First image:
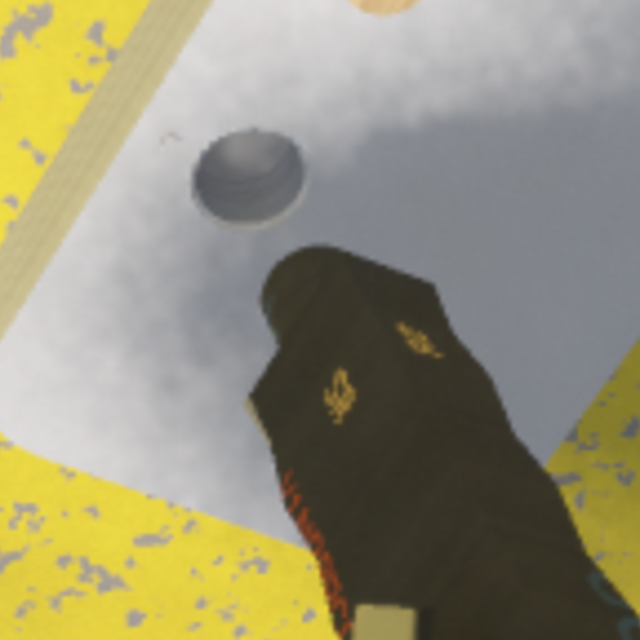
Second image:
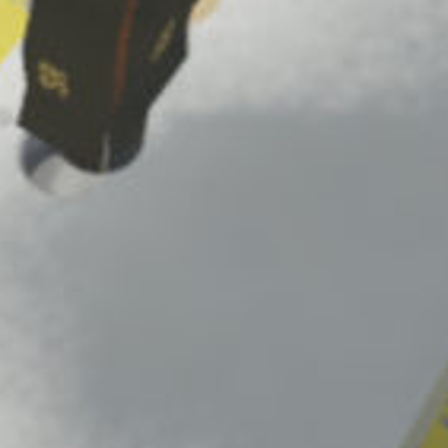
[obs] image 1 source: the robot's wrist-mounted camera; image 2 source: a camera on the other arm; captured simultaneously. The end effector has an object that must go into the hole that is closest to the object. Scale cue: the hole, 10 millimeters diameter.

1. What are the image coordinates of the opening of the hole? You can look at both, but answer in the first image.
[251, 180]
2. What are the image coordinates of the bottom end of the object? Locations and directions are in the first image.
[311, 288]
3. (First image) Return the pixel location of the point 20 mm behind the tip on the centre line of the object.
[382, 429]
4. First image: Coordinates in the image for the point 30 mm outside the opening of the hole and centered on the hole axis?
[302, 379]
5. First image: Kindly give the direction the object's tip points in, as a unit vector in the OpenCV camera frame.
[-0.32, -0.39, 0.86]
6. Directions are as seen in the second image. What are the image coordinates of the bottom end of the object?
[97, 135]
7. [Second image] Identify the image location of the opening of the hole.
[68, 152]
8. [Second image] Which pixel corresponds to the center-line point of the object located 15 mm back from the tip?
[108, 52]
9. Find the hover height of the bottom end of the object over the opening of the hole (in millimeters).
11.2
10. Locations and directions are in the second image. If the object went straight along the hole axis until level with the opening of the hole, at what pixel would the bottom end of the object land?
[103, 191]
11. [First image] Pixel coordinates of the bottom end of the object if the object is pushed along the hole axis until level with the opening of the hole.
[291, 220]
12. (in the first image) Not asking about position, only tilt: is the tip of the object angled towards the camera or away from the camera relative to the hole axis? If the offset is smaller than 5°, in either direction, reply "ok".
ok
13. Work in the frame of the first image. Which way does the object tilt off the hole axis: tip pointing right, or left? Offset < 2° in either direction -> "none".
Left
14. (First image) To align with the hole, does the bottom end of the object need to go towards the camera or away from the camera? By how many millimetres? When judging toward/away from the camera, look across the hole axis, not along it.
5.4 mm towards
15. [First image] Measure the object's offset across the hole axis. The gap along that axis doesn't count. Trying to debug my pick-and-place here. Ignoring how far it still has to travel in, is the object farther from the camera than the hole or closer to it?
Farther
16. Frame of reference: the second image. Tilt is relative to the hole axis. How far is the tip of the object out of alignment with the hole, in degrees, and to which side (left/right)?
6.7 degrees, left
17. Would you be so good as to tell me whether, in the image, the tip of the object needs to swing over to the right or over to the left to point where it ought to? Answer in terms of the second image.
It needs to swing 6.7° over to the right.
